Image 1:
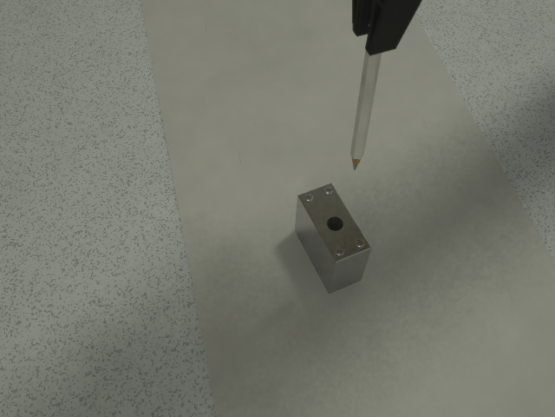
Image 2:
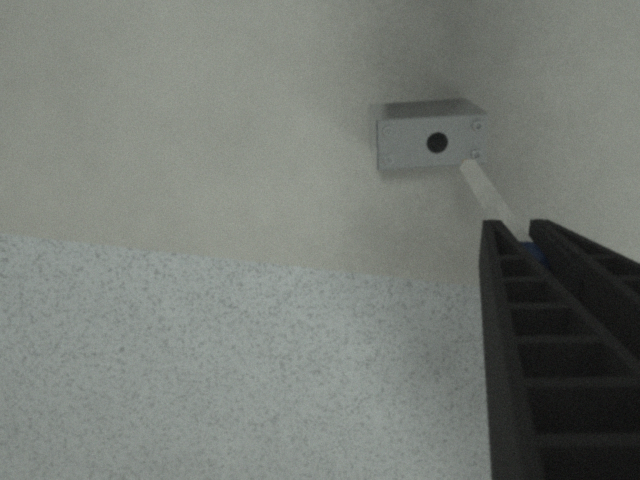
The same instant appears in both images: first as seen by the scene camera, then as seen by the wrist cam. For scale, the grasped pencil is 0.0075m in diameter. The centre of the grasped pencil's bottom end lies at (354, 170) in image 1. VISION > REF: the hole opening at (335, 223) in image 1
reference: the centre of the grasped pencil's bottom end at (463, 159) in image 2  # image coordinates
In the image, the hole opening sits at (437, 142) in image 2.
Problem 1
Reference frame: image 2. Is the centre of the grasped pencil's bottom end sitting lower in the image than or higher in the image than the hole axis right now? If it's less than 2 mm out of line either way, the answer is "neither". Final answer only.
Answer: higher
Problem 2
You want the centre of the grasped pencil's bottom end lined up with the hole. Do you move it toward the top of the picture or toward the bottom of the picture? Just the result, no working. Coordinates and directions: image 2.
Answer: down
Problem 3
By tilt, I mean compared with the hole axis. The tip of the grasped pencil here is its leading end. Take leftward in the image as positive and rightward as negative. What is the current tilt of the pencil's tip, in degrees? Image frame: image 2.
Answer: -4.0°
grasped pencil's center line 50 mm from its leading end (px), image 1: (365, 104)
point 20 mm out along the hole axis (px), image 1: (338, 207)
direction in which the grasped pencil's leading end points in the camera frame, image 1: [0.00, 0.59, 0.81]
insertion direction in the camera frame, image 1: [-0.02, 0.54, 0.84]
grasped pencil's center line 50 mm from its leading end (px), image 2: (488, 197)
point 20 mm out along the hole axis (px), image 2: (445, 152)
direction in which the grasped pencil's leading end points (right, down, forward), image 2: [0.06, -0.37, 0.93]
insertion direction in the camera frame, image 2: [-0.01, -0.38, 0.93]
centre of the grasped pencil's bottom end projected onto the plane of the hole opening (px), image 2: (438, 131)
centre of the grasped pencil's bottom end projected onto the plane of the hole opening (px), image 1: (343, 221)
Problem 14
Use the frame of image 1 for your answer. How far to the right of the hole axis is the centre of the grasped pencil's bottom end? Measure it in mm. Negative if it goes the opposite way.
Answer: 5
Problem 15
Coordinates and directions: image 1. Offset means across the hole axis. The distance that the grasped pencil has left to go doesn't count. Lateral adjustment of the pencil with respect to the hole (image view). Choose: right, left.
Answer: Left
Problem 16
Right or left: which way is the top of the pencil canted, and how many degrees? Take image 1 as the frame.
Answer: Left, 2.1 degrees
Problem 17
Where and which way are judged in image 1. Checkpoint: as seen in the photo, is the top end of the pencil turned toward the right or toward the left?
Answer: left
